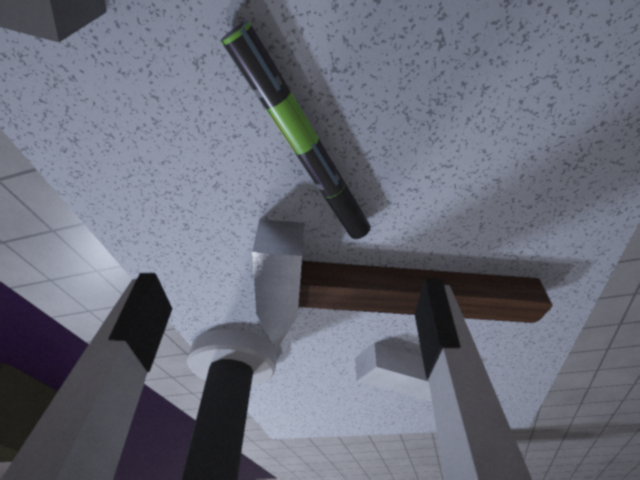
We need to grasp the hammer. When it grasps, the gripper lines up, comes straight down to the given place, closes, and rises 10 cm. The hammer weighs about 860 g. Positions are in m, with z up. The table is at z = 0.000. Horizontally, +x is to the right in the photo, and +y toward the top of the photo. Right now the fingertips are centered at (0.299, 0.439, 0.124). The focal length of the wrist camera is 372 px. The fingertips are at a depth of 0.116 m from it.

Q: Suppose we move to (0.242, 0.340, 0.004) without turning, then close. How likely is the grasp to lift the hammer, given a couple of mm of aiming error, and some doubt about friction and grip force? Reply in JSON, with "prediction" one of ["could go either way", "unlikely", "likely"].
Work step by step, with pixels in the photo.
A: Open fingertips: (180, 241) and (288, 243)
Their height above the table: 0.004 m
Way in: a finger hits the hammer at (286, 280).
Answer: {"prediction": "unlikely"}

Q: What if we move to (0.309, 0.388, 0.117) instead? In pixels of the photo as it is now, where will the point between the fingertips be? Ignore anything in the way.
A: (323, 355)

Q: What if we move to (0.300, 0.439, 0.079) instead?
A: (303, 202)

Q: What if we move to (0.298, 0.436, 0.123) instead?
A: (289, 296)

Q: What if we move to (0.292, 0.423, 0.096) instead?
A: (282, 261)

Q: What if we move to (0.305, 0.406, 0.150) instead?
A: (311, 419)

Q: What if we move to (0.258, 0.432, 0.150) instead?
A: (136, 382)

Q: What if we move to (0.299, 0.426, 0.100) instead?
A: (298, 265)
